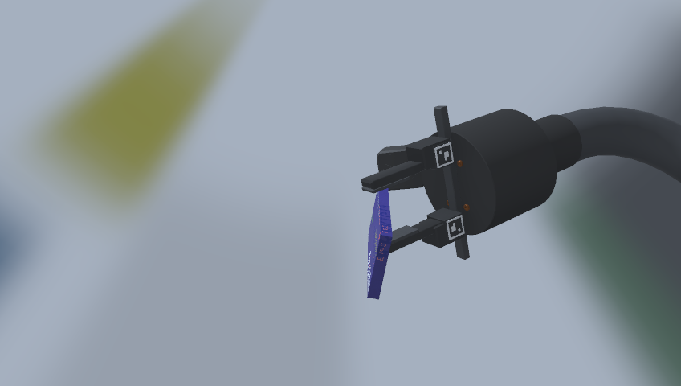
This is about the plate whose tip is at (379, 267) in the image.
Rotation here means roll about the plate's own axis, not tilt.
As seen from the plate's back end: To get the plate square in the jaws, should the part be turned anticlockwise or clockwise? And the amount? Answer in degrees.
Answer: 22° clockwise
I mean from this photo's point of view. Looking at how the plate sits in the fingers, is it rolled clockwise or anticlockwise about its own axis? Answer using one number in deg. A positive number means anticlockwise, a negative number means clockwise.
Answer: -22
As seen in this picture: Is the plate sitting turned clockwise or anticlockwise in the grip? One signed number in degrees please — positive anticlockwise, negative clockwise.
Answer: -22
